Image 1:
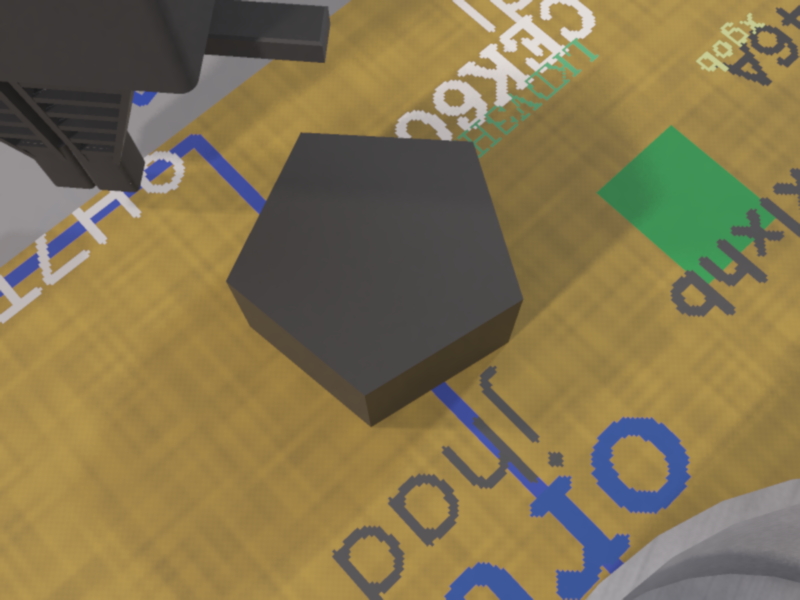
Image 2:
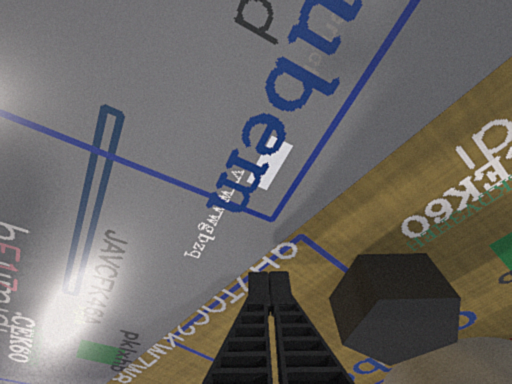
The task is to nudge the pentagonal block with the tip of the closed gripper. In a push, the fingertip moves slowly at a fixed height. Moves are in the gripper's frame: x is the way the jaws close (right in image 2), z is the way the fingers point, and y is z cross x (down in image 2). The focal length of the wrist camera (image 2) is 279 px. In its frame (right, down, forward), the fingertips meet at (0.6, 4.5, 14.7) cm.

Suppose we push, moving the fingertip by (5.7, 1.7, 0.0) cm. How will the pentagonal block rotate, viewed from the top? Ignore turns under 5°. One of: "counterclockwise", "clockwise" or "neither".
neither

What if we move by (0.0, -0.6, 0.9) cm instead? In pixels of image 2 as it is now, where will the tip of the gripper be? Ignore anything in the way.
(267, 256)

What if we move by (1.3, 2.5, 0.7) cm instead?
(288, 297)

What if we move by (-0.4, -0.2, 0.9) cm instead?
(259, 262)

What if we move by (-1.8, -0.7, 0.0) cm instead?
(234, 267)
